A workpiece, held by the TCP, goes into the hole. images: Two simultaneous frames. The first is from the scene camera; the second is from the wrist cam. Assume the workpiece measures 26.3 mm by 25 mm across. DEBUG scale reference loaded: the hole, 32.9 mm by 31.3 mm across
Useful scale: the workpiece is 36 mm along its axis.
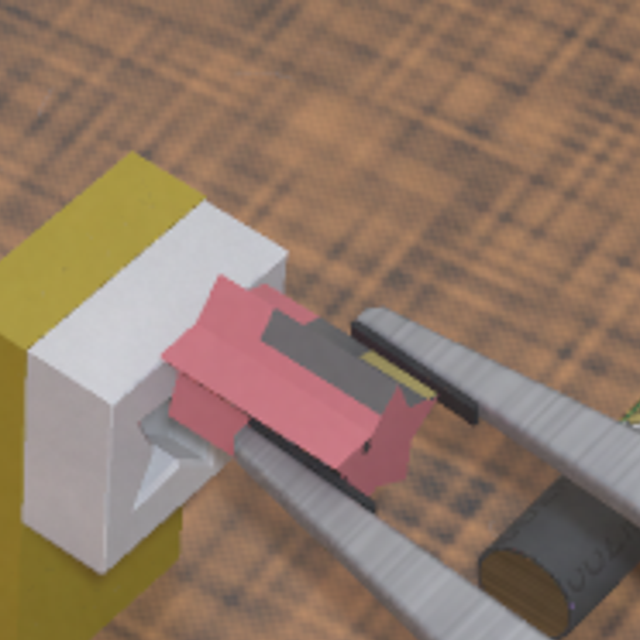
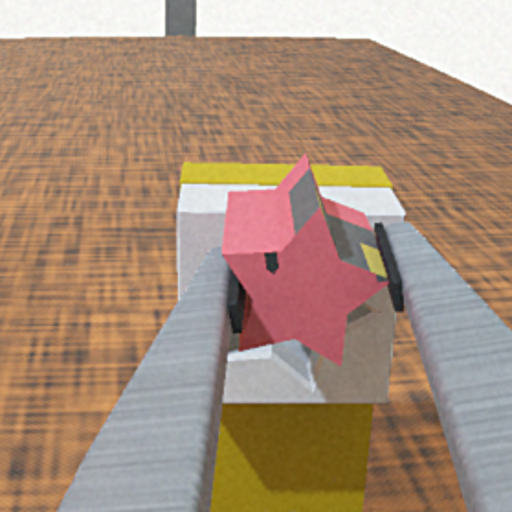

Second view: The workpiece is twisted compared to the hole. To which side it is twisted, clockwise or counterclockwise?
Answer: Counterclockwise

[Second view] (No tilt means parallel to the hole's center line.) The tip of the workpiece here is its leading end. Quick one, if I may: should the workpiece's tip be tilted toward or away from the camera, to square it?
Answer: Toward

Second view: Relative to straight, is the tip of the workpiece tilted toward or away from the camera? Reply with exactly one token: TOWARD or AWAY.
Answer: AWAY

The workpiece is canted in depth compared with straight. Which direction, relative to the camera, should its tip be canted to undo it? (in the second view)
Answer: Toward the camera

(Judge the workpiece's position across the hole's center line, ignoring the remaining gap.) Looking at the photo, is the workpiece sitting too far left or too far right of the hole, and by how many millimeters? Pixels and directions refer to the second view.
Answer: Too far right, 4 mm

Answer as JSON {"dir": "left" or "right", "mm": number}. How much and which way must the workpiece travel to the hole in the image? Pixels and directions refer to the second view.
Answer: {"dir": "left", "mm": 4}

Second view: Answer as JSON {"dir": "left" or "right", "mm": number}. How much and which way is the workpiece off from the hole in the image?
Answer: {"dir": "right", "mm": 4}

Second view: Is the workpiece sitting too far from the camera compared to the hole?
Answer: No

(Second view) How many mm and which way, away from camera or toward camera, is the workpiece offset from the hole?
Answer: 19 mm toward the camera.
